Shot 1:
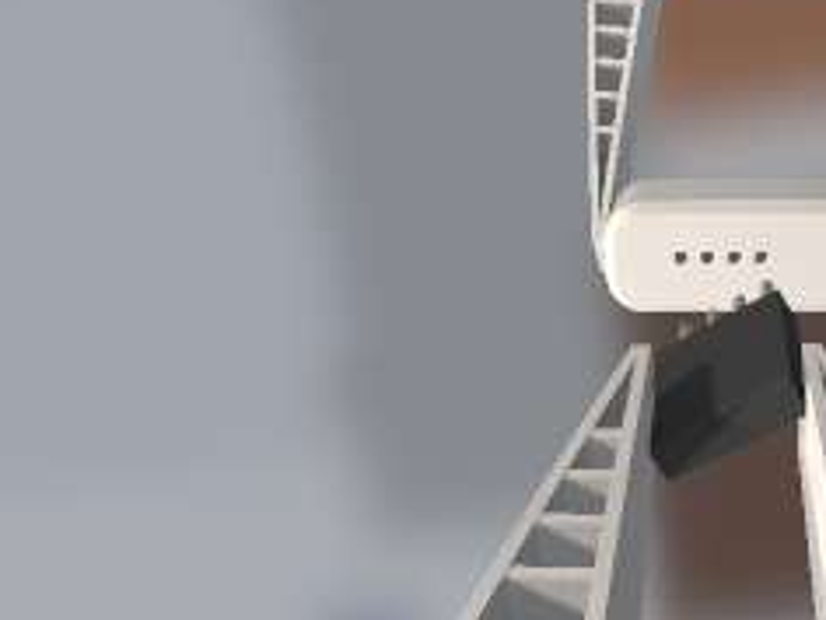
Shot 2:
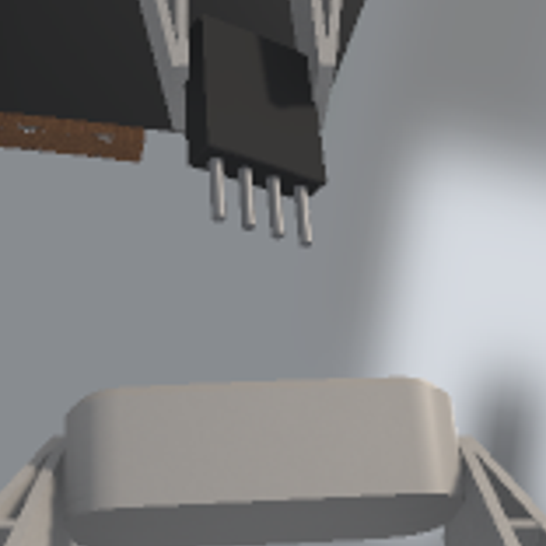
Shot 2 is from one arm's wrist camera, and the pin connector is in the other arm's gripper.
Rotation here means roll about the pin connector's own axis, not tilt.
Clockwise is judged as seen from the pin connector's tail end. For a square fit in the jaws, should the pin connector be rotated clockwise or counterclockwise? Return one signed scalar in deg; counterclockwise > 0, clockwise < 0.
-30
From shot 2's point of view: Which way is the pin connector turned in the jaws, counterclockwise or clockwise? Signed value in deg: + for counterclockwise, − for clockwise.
-30
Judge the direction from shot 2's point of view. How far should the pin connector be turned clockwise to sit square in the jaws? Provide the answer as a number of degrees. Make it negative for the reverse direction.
-30
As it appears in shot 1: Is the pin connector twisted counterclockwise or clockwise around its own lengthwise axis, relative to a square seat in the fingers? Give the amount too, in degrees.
30 deg counterclockwise
